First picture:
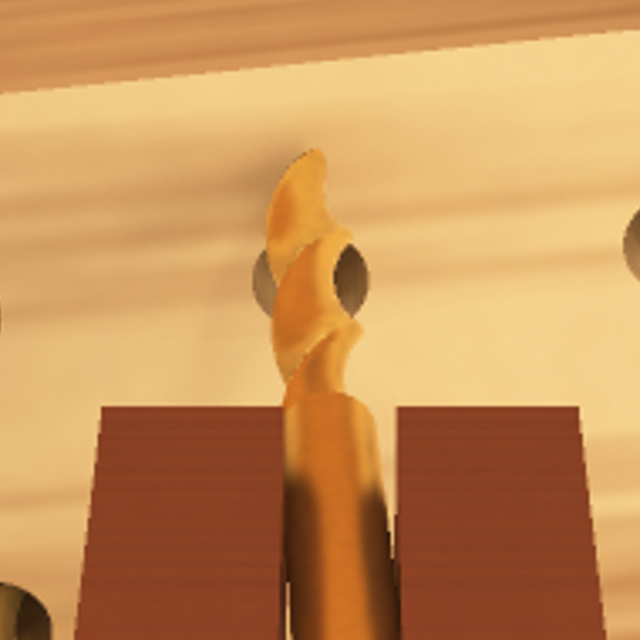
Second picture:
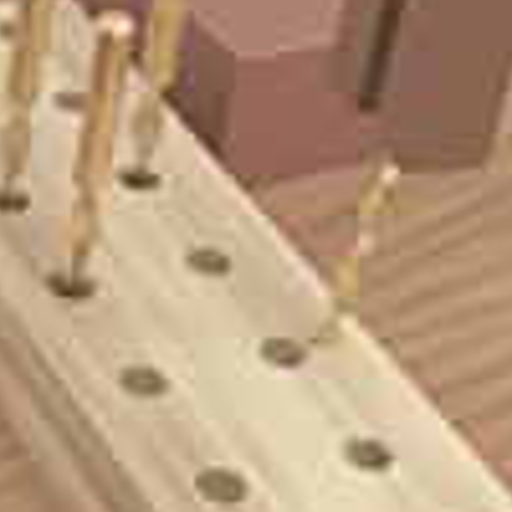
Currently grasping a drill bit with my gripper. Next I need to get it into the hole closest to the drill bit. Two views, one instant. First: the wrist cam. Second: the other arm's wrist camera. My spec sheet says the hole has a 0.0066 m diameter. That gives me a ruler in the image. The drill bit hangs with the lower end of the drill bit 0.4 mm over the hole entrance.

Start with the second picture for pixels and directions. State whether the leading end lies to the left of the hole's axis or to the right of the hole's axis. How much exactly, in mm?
Right, 5 mm

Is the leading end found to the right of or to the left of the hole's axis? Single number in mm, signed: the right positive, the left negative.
5

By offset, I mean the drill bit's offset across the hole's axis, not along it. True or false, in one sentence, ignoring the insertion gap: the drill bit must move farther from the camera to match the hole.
False, it must not move farther from the camera.

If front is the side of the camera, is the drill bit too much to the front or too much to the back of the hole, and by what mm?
Too much to the back, 4 mm.

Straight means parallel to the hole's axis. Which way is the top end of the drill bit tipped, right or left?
It's tipped right.

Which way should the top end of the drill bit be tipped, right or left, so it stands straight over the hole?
It should be tipped left.
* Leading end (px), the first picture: (304, 186)
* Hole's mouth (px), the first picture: (310, 281)
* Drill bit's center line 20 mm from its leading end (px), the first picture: (318, 340)
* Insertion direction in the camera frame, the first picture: [0.00, -0.38, 0.93]
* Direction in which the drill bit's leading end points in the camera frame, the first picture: [-0.05, -0.30, 0.95]
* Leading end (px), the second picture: (325, 344)
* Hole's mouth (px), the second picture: (283, 353)
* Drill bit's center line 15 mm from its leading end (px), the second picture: (359, 255)
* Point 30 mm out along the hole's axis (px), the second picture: (328, 163)
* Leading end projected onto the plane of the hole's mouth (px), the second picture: (324, 346)
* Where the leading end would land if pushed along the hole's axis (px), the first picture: (304, 183)

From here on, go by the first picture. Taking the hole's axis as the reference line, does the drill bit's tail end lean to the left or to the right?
Right

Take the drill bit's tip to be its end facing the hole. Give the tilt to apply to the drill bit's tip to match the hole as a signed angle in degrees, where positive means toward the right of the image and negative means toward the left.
+3°

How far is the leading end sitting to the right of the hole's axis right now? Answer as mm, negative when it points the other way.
0
